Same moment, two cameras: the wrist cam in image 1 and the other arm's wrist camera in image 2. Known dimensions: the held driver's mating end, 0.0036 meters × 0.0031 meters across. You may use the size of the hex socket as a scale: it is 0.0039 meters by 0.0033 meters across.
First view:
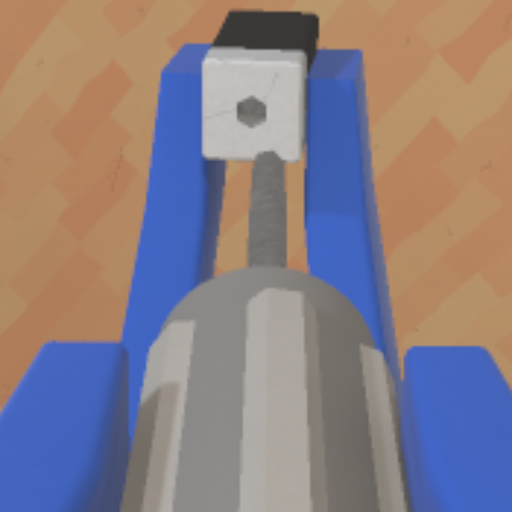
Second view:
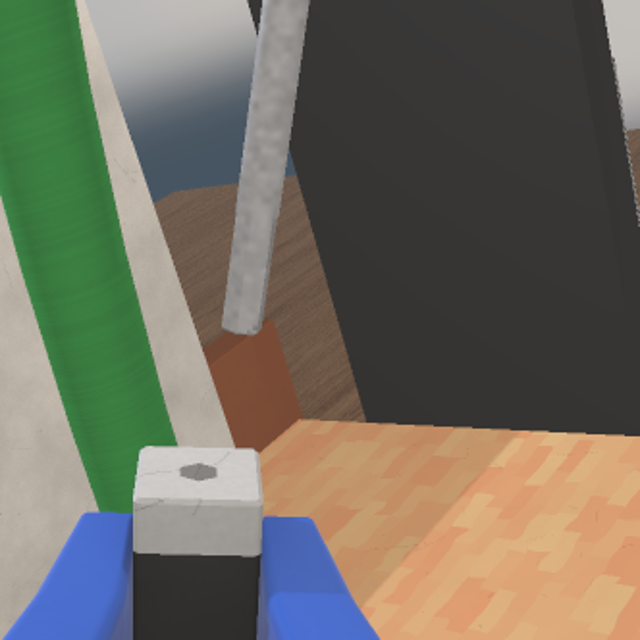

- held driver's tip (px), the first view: (268, 164)
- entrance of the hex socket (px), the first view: (251, 112)
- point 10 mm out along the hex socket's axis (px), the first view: (241, 139)
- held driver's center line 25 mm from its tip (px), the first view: (267, 243)
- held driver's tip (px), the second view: (241, 330)
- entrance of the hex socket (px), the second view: (198, 472)
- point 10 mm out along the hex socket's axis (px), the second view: (201, 368)
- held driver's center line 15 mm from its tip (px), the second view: (265, 151)
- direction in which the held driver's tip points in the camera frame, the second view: [-0.12, 0.93, 0.36]
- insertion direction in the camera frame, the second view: [-0.03, 0.92, 0.39]
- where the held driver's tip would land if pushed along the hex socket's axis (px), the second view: (235, 479)
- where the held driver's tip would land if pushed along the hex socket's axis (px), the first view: (280, 125)
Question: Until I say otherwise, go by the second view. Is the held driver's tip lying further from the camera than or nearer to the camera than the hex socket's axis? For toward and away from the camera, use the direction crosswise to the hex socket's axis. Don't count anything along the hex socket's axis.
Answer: nearer
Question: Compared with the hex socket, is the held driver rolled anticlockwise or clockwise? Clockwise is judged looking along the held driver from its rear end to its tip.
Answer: clockwise
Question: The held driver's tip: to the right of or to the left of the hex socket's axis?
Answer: right
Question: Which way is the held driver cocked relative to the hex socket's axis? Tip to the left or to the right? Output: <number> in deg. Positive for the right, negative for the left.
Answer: -5
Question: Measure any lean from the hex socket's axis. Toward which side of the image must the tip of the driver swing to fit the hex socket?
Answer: Right
